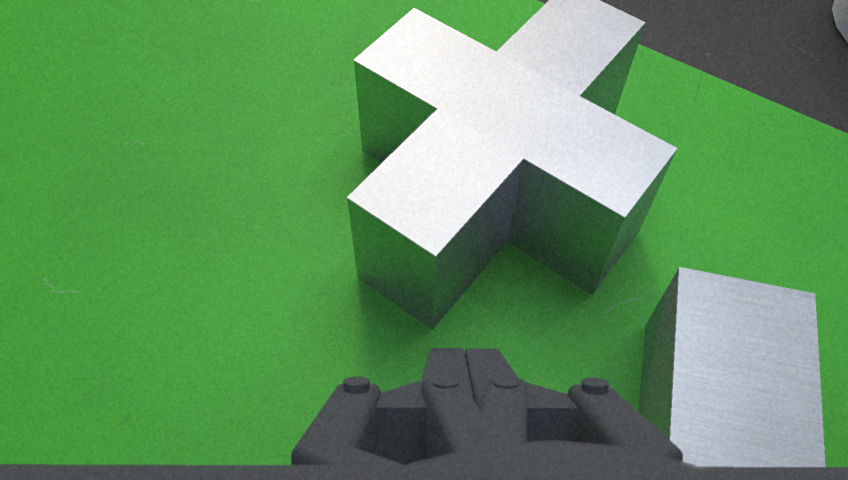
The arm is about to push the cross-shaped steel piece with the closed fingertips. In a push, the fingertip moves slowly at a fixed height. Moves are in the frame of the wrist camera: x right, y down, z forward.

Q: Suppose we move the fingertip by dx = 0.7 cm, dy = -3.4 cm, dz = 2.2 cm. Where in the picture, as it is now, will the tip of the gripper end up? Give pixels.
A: (488, 219)

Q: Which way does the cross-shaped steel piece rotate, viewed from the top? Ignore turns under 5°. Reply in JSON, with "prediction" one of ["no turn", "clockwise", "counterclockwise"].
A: {"prediction": "clockwise"}

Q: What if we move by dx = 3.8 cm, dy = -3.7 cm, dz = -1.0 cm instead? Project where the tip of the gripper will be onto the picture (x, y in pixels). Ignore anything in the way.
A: (662, 200)

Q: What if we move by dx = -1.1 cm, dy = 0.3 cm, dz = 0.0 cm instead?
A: (413, 393)

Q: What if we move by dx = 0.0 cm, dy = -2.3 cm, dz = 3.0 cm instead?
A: (457, 266)
